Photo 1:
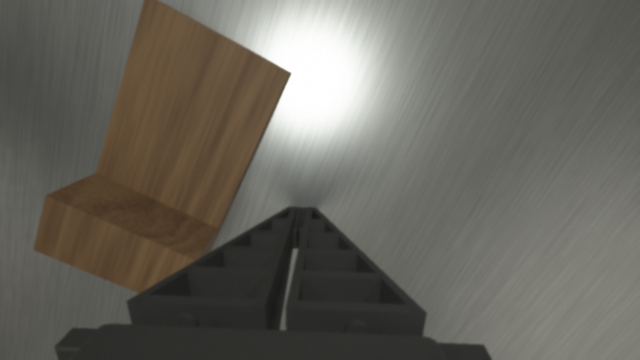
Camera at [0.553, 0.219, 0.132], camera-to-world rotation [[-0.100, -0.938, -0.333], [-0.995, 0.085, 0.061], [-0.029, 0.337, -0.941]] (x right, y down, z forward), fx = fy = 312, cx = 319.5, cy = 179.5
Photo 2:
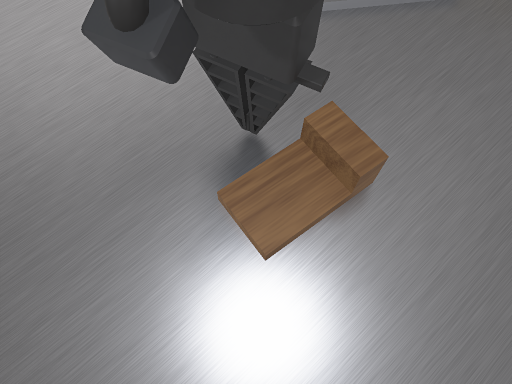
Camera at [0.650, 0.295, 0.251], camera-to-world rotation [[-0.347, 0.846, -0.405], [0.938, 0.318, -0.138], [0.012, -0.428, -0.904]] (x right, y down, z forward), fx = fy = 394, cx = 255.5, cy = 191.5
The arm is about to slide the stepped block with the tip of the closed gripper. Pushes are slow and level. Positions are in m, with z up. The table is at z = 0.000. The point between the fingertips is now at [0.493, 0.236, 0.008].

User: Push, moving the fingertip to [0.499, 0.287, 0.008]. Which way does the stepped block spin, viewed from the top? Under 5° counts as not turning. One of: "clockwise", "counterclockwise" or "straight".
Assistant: clockwise
